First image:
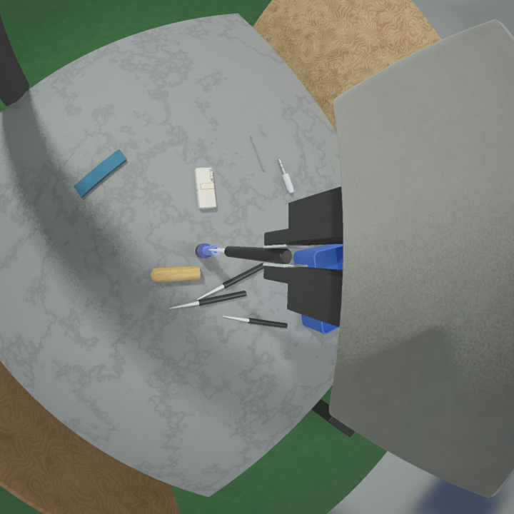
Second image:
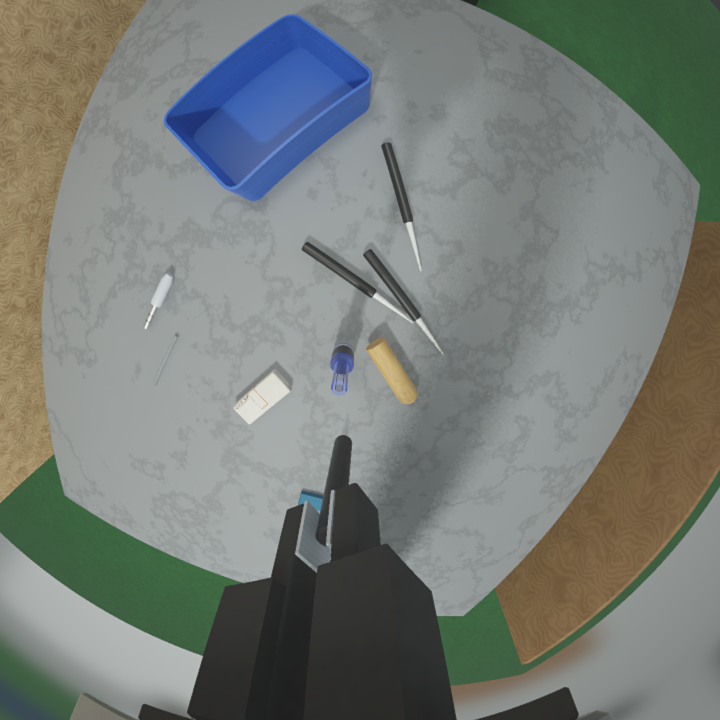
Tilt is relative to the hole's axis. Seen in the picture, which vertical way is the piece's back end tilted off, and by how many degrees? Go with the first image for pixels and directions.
Down, 2.8°
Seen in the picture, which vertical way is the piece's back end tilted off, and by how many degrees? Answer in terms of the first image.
Down, 2.8°
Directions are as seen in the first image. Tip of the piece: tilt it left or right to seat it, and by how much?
Right by 7.6°
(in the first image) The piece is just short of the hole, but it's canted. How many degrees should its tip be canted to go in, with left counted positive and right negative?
-7.6°
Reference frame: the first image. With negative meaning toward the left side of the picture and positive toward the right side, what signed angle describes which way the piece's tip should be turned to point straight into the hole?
+7.6°
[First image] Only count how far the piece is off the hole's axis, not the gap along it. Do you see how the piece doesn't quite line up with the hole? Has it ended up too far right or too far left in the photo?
It's ended up too far left.
